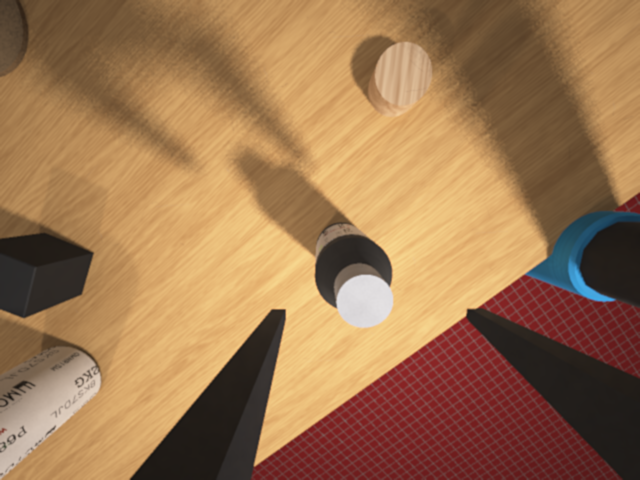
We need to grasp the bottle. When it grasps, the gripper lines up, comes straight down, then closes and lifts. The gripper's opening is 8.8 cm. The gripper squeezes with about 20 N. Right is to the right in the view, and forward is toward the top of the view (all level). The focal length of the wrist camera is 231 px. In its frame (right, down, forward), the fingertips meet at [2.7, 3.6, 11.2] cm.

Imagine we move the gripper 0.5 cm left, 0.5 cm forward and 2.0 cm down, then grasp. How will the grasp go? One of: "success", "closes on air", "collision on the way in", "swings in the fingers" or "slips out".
success
